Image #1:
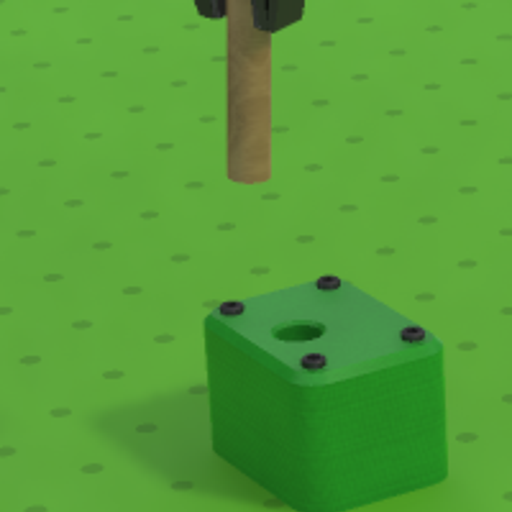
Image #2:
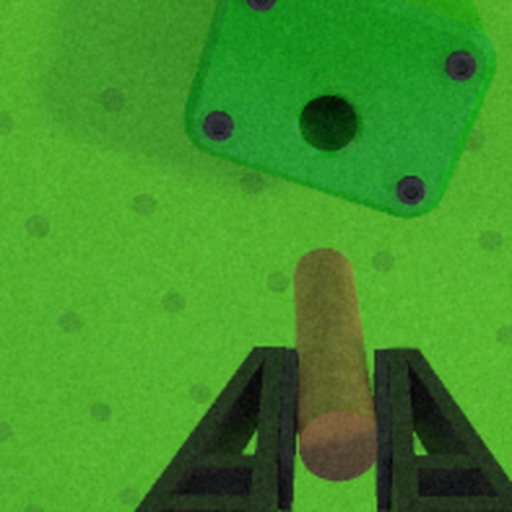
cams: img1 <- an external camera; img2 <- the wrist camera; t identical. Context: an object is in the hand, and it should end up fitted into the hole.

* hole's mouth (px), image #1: x=298, y=330
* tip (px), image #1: x=249, y=176
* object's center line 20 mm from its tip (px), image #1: x=249, y=63
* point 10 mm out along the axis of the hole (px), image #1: x=295, y=278
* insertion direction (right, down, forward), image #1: [0.04, 0.87, 0.49]
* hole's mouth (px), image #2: x=328, y=125
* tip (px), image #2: x=323, y=275
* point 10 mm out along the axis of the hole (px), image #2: x=327, y=146
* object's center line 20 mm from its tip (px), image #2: x=329, y=342
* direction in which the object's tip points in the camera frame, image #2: [-0.07, -0.38, 0.92]
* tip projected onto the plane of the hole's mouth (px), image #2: x=326, y=187
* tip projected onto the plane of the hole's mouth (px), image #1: x=260, y=348
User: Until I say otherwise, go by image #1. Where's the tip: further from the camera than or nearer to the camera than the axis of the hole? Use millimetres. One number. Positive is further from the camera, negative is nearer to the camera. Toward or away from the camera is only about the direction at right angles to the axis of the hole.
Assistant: -6.9
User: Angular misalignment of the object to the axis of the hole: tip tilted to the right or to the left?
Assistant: left
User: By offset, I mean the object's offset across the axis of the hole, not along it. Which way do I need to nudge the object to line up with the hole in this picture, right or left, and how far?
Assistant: Right, 6.9 mm
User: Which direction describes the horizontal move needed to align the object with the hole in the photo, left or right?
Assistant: Right
